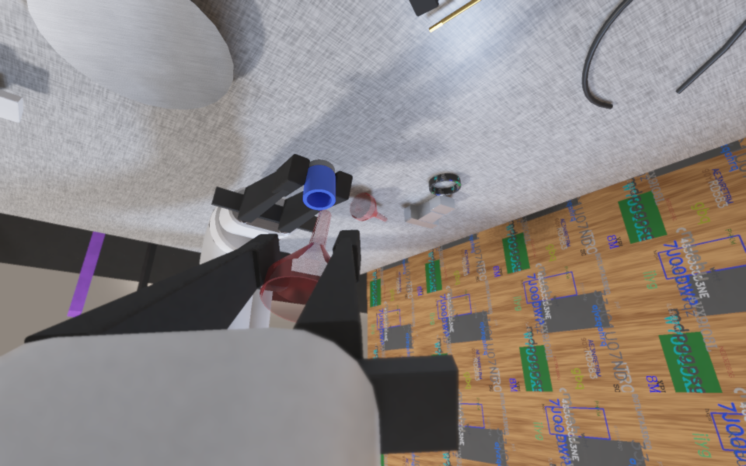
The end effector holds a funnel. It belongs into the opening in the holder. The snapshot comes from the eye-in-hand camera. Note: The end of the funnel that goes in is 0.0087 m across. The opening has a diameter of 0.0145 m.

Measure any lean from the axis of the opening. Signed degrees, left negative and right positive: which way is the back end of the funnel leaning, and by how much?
-10°
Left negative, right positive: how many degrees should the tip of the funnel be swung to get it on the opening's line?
-10°
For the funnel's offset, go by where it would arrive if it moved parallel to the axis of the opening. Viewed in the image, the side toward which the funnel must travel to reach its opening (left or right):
Left
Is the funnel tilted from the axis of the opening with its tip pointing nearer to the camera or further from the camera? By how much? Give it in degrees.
further, 9°
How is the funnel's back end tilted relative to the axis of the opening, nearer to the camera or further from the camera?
nearer
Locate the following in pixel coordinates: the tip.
(325, 214)
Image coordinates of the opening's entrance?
(319, 200)
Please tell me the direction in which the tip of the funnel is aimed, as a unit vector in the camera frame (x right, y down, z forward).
[0.08, -0.71, 0.70]
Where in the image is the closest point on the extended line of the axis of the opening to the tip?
(318, 214)
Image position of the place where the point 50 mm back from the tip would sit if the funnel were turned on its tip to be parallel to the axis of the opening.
(324, 296)
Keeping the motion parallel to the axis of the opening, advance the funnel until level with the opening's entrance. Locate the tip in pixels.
(325, 199)
